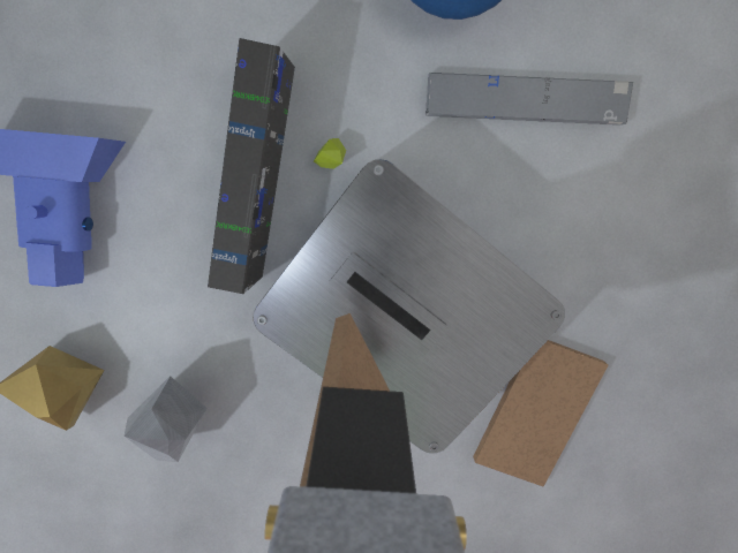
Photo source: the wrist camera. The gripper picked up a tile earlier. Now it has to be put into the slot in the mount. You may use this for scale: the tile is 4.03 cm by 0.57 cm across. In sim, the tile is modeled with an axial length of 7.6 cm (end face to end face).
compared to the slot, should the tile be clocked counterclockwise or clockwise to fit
counterclockwise

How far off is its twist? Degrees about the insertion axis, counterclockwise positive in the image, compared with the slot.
-29

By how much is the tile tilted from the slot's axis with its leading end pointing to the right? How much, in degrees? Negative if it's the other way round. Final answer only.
+2

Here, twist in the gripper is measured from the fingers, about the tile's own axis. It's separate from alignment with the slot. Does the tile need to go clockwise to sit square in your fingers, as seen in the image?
Yes

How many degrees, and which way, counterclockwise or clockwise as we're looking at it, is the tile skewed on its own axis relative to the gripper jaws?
28 degrees counterclockwise

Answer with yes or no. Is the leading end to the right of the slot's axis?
no

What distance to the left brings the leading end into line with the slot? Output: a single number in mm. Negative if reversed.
-9.5

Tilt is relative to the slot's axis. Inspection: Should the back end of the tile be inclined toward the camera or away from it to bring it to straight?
The back end should be inclined 14° toward the camera.

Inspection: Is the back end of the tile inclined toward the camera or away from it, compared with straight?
The back end is inclined 14° away from the camera.

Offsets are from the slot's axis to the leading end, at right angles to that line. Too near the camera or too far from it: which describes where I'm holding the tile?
Too far from it.

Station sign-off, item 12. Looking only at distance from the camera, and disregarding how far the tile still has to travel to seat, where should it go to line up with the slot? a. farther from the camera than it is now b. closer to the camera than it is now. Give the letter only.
b
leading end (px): [365, 358]
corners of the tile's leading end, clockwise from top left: [335, 317], [350, 312], [392, 394], [378, 398]
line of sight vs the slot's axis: 16°
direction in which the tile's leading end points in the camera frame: [0.05, -0.45, 0.89]
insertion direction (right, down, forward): [0.02, -0.22, 0.97]
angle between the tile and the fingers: 6°
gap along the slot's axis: 22.2 mm
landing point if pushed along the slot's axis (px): [366, 337]
